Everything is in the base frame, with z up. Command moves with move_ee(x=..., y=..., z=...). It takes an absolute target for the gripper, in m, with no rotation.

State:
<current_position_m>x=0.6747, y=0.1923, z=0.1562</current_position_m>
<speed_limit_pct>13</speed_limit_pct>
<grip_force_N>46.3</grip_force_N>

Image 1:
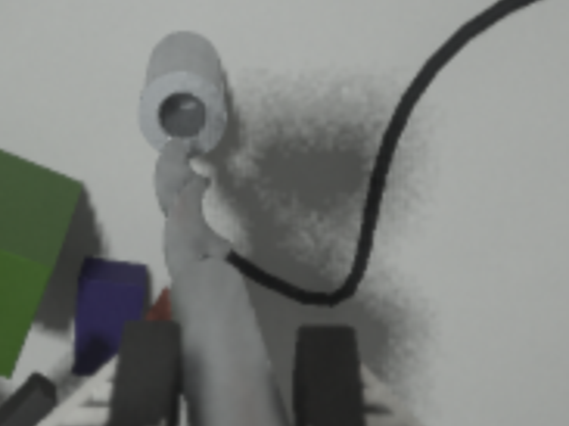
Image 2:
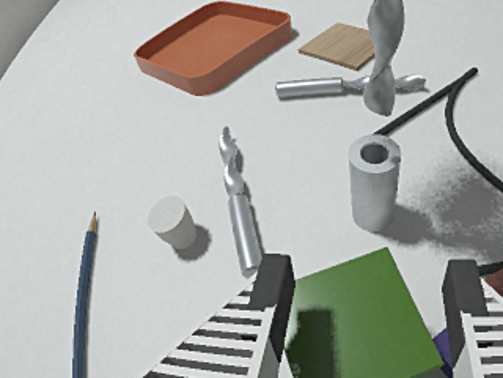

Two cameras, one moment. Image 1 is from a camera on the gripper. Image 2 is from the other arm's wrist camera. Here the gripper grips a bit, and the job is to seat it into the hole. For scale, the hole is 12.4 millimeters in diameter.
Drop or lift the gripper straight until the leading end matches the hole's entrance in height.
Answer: move_ee(x=0.6747, y=0.1923, z=0.1292)

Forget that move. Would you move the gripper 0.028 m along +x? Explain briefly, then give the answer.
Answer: Now at x=0.6747, y=0.1923, z=0.1562
Move by x=0.0280, y=0.0000, z=0.0000
x: 0.6747 + 0.0280 = 0.7027
y: 0.1923 + 0.0000 = 0.1923
z: 0.1562 + 0.0000 = 0.1562
Final answer: move_ee(x=0.7027, y=0.1923, z=0.1562)

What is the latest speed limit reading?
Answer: 13%
